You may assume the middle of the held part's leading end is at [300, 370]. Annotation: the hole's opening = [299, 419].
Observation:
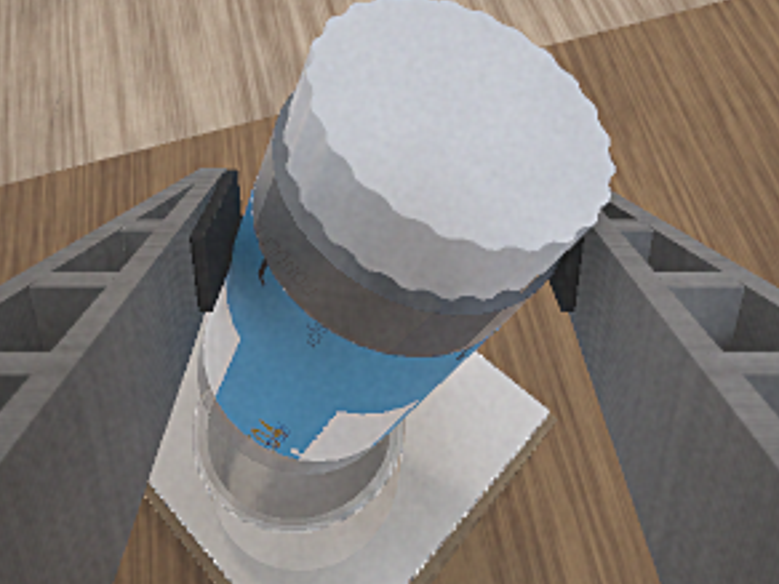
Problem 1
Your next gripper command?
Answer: Swing the held part's back end 16° left and 7° away from the camera, pivoting on its leading end. Shift the held part 2 mm left and 2 mm away from the camera. Then slide it straight in.
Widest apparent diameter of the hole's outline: 189 px
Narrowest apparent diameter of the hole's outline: 175 px
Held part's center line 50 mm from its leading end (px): [373, 257]
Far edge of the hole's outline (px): [290, 338]
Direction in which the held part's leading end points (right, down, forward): [-0.34, 0.58, 0.75]
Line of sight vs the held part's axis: 26°
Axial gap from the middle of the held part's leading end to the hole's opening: 30 mm
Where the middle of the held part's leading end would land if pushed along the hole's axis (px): [306, 424]
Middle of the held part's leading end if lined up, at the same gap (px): [292, 364]
